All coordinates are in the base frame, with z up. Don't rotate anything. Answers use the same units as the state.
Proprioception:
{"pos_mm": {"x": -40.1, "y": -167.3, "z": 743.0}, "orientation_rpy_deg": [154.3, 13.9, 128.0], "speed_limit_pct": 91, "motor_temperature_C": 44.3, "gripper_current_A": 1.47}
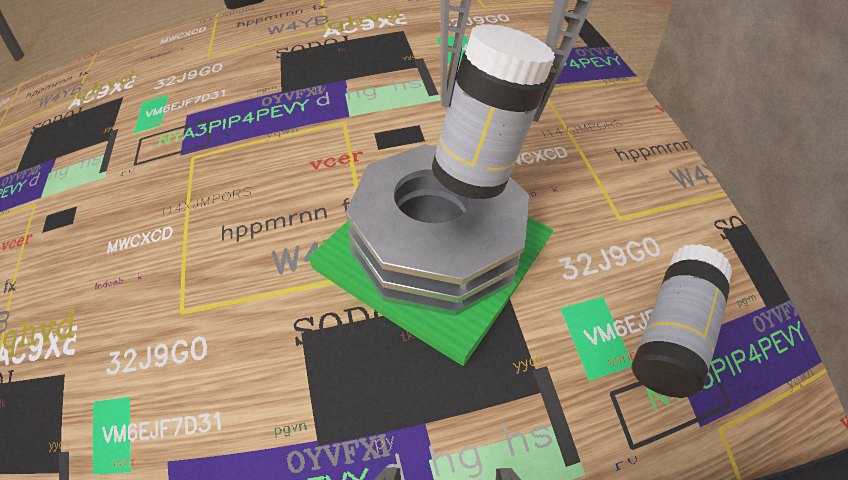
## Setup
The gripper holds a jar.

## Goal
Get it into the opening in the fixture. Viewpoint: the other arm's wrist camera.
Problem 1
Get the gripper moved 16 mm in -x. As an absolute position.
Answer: {"x": -56.1, "y": -167.3, "z": 743.0}
